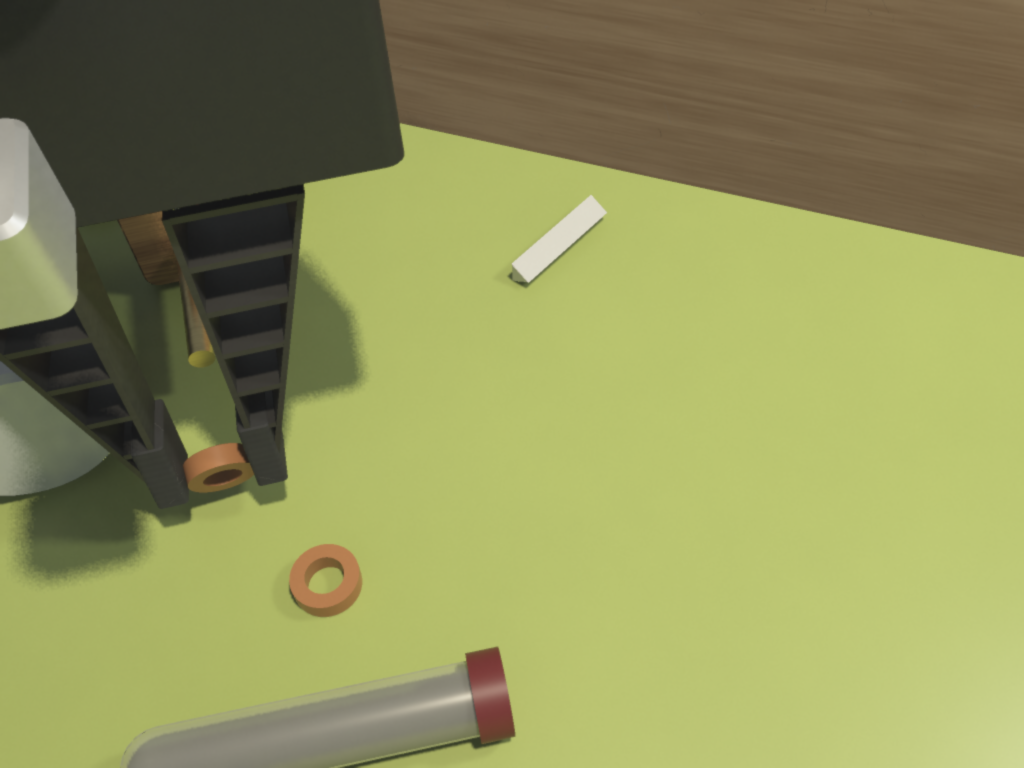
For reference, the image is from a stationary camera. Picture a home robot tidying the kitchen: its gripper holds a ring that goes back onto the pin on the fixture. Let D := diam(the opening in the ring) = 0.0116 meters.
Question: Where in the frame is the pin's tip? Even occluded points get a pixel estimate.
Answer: (202,359)
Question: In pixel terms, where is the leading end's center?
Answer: (217,457)
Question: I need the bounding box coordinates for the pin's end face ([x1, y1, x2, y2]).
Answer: [188, 350, 215, 367]
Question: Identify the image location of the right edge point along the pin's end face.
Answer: (215,357)
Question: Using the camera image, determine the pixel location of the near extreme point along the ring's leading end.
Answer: (216,444)
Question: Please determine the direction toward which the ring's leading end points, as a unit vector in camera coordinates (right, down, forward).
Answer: [-0.35, -0.87, 0.36]
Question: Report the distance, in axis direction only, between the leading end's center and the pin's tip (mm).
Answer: 40 mm
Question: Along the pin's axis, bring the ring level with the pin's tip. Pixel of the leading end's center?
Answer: (204,358)
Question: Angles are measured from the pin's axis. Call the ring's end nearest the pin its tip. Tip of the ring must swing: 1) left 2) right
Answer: 2
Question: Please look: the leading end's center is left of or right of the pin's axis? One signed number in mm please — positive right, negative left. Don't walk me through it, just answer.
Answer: 1
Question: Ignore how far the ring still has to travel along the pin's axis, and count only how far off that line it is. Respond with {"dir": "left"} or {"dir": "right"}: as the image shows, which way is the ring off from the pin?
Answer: {"dir": "right"}
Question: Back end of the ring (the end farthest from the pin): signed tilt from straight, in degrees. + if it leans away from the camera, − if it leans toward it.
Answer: 13.8°
